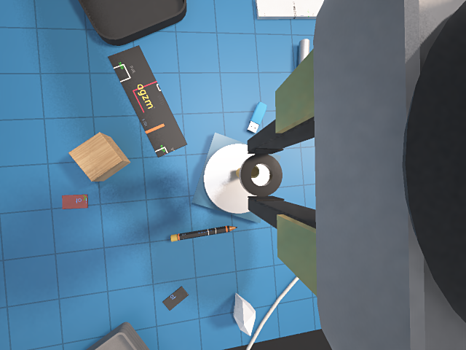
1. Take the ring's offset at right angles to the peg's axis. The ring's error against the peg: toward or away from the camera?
Away
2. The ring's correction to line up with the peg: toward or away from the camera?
Toward
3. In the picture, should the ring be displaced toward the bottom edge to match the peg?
No
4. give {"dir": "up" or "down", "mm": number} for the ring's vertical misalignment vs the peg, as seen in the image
{"dir": "down", "mm": 3.7}
